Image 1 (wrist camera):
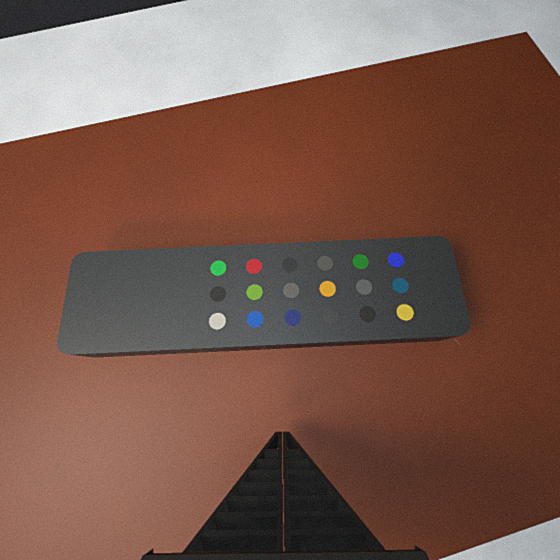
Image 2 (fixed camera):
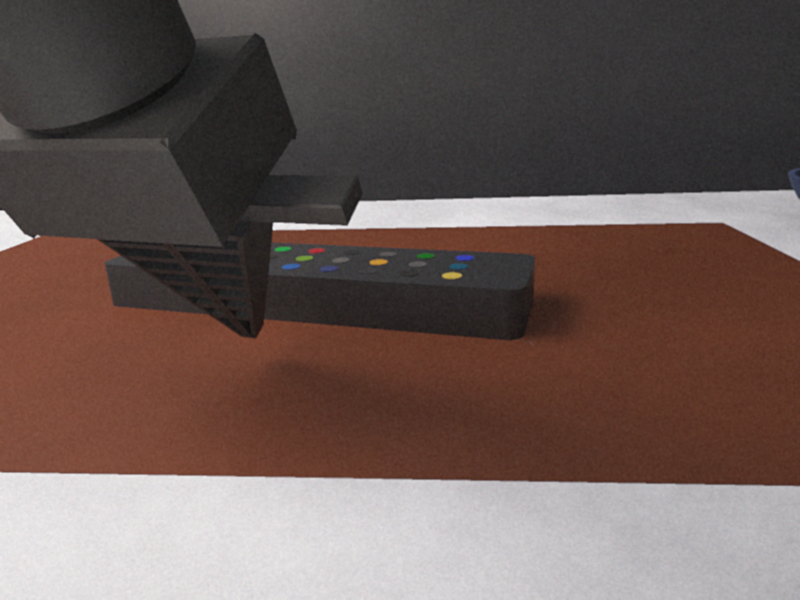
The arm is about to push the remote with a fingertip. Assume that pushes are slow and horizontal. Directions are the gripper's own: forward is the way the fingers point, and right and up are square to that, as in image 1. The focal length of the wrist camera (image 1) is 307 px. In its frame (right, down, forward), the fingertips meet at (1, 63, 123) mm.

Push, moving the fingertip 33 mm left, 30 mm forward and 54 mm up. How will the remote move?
It slides, and turns clockwise by about 20° (seen from above).

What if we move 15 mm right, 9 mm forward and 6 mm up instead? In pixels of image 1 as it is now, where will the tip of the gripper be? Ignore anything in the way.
(316, 410)
